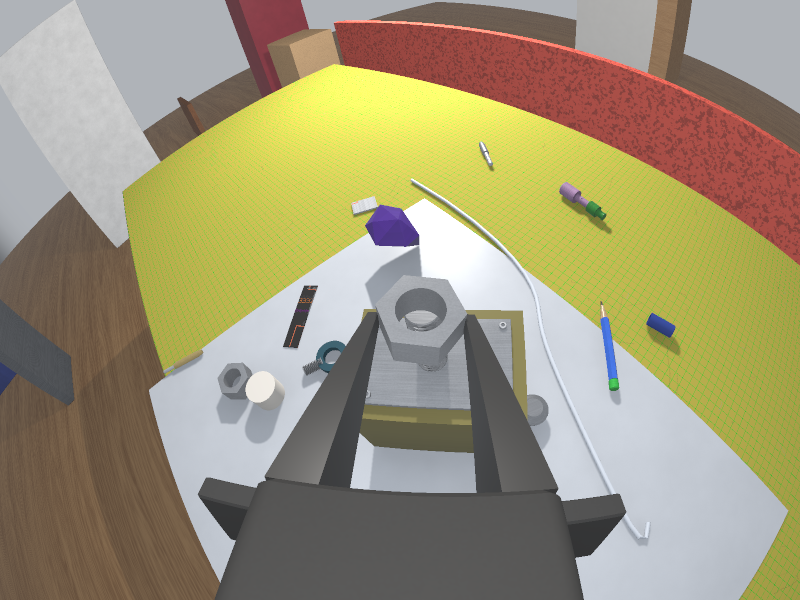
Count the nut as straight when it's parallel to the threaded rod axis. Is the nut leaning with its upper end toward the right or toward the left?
Its upper end is leaning toward the right.

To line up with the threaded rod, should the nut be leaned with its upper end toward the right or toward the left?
Its upper end should be leaned toward the left.

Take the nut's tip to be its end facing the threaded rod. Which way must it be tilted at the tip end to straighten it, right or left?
right

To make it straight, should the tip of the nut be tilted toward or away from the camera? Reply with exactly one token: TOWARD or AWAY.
TOWARD

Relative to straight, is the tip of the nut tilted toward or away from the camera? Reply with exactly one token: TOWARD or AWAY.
AWAY

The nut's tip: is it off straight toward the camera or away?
Away, by 2°.

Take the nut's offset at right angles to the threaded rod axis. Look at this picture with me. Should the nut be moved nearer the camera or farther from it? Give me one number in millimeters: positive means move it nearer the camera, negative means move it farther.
-20 mm

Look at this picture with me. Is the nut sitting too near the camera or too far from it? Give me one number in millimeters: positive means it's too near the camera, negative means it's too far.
+20 mm
